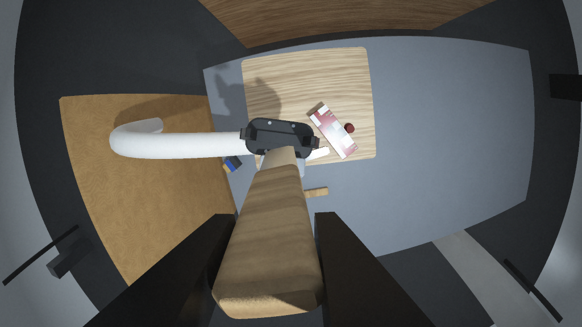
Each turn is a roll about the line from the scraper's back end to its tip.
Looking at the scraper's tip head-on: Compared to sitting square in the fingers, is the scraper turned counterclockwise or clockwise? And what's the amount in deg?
clockwise, 10°
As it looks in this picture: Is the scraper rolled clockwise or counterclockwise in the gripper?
counterclockwise
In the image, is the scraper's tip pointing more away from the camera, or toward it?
away
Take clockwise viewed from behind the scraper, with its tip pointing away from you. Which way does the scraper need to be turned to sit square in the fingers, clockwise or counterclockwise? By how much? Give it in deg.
clockwise, 10°
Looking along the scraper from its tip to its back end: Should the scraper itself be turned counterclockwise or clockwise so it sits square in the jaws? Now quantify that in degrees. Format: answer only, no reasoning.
counterclockwise, 10°
